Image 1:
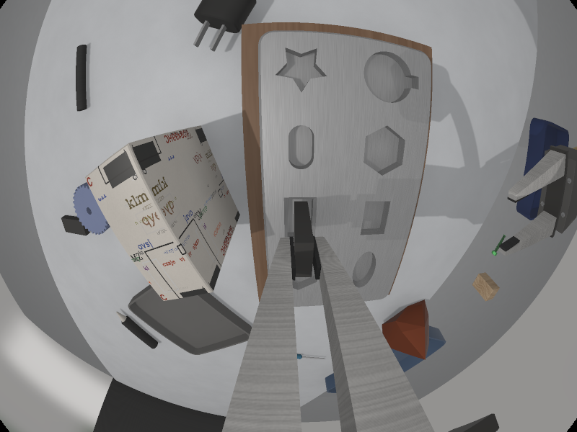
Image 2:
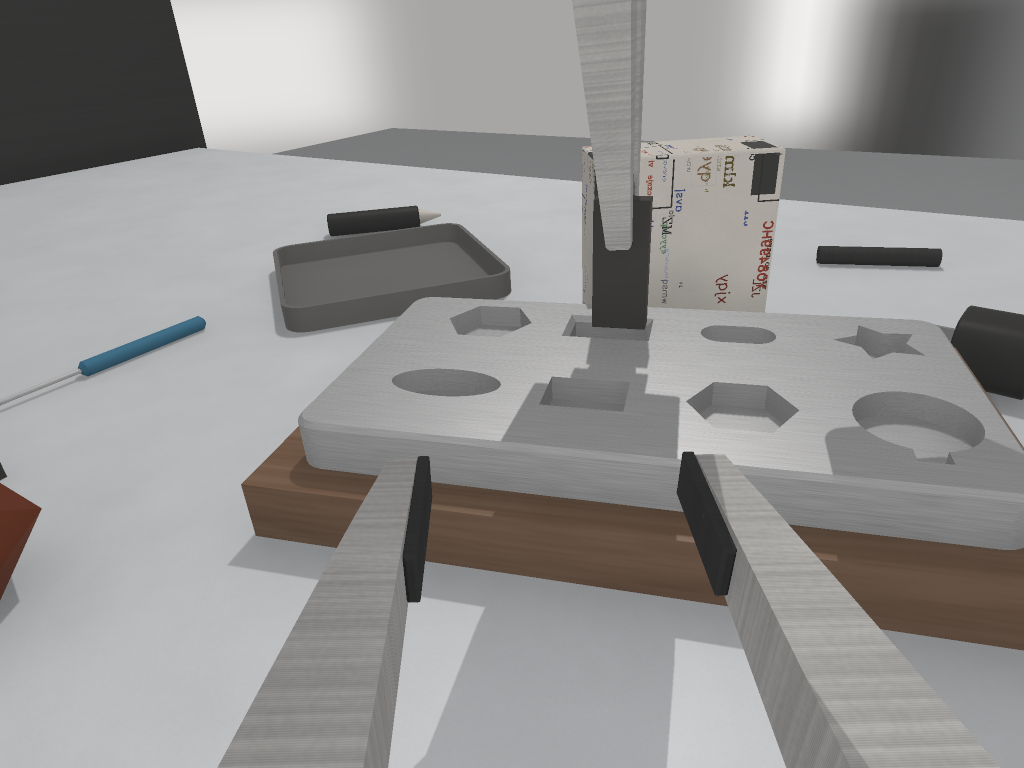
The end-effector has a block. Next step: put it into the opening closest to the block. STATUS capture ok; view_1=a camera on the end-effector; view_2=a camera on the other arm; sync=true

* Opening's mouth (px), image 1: x=300, y=220
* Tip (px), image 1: x=300, y=215
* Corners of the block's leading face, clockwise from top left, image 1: x=294, y=201, x=307, y=201, x=306, y=228, x=293, y=228
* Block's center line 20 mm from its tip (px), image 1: x=301, y=232
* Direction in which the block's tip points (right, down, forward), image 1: [0.02, -0.44, 0.90]
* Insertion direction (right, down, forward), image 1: [-0.03, -0.44, 0.90]
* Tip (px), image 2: x=619, y=324
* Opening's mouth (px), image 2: x=608, y=327
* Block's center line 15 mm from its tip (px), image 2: x=620, y=284
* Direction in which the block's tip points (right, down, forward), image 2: [0.04, 0.90, 0.43]
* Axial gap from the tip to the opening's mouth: 1.3 mm
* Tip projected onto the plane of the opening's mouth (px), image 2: x=619, y=327
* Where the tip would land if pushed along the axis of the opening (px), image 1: x=300, y=214
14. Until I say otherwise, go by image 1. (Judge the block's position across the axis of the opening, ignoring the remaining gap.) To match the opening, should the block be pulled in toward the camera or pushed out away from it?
Pushed out
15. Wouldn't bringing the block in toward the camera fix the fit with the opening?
No
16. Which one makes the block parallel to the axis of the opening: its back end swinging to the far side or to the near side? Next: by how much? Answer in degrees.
1° to the far side
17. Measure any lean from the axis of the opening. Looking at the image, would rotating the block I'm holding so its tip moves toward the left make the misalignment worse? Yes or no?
No
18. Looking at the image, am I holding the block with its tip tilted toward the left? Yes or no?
No
